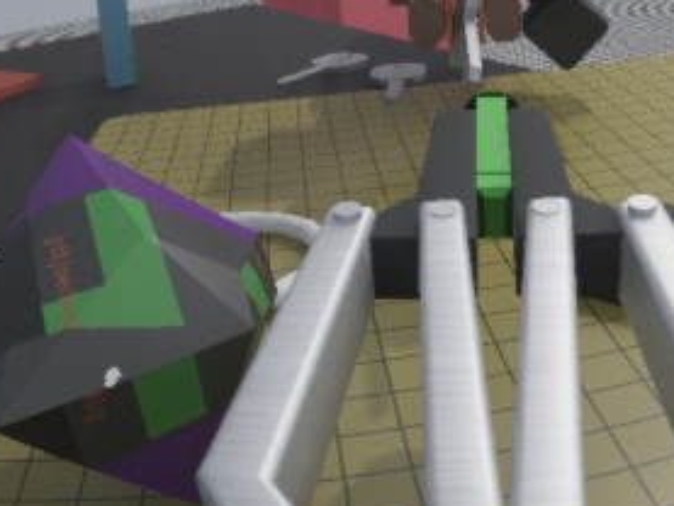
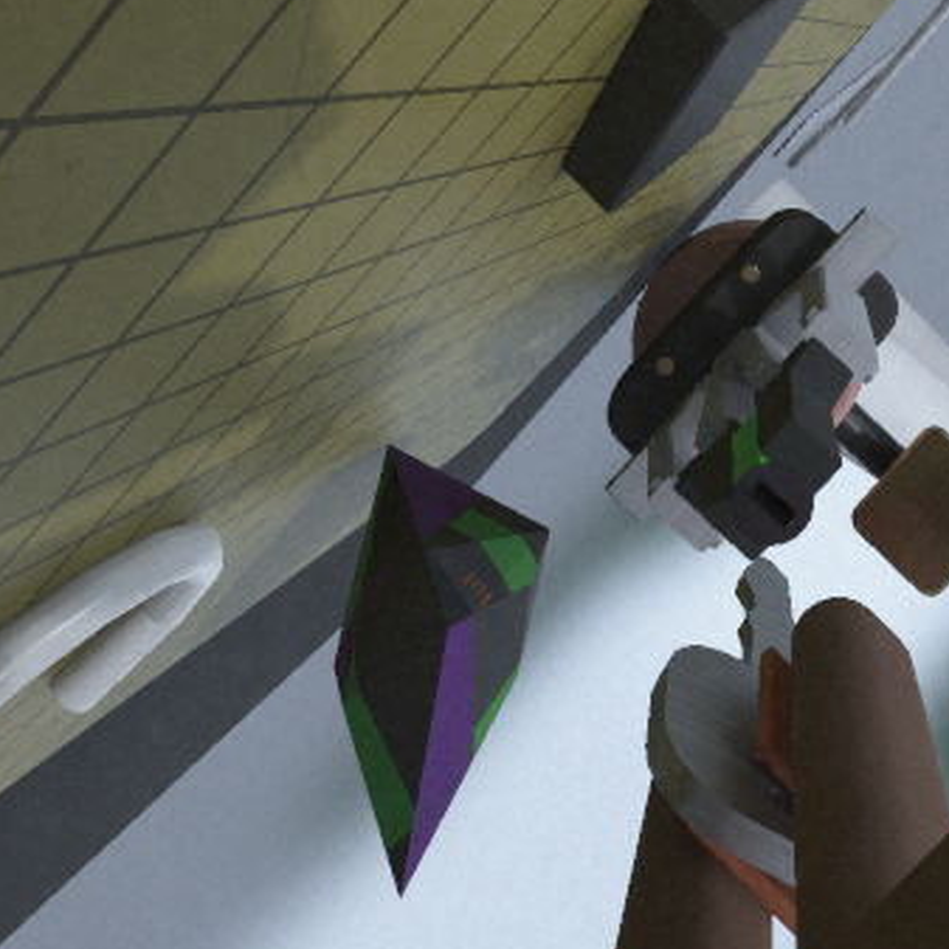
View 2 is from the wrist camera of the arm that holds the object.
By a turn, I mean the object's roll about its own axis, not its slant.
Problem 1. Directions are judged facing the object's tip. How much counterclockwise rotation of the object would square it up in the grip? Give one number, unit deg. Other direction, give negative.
14
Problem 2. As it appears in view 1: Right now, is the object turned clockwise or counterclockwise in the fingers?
Clockwise
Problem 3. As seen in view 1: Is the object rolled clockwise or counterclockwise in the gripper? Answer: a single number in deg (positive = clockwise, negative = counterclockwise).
14
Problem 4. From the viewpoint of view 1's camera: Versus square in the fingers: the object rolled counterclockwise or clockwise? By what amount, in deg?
Clockwise, 14 deg
